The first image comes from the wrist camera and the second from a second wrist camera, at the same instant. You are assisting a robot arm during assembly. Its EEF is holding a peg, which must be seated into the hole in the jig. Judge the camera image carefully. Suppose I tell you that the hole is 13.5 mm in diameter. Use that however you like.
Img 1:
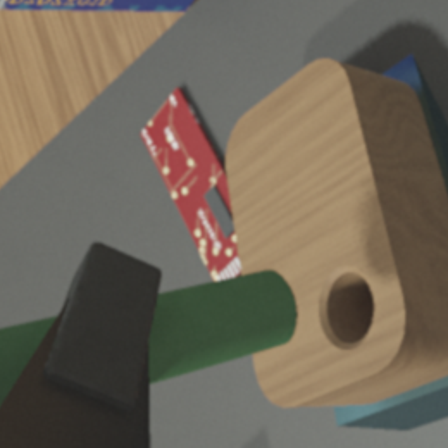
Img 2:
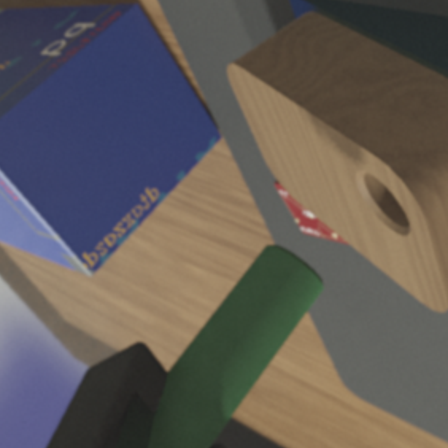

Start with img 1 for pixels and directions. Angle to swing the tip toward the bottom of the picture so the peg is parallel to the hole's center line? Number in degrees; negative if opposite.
14

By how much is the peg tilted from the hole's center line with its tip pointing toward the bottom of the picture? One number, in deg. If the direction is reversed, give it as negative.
-14

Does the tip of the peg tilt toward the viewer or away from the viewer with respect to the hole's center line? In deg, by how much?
toward, 3°

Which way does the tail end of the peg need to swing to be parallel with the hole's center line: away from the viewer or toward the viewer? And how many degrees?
toward, 3°

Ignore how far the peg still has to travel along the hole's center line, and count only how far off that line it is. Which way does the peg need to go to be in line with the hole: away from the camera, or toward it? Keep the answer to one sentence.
It needs to go away from the camera.

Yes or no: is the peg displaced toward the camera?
Yes
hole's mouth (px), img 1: (345, 307)
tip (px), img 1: (277, 306)
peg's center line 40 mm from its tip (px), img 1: (61, 361)
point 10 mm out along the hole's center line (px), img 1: (307, 304)
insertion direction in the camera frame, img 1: [0.76, 0.24, 0.60]
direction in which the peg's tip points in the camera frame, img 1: [0.79, 0.00, 0.61]
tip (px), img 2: (296, 264)
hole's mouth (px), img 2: (382, 203)
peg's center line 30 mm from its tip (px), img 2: (189, 407)
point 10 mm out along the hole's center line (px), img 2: (343, 234)
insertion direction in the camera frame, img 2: [0.75, -0.57, 0.34]
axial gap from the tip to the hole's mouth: 2.16 cm
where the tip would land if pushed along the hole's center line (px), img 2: (385, 193)
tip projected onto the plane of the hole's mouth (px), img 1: (363, 311)

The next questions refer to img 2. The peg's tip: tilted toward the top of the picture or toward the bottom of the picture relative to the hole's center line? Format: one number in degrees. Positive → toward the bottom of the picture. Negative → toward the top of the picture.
-14

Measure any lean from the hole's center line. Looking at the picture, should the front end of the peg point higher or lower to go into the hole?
lower

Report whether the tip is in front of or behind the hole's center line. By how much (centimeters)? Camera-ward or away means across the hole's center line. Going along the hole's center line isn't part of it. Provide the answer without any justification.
in front, 0.49 cm
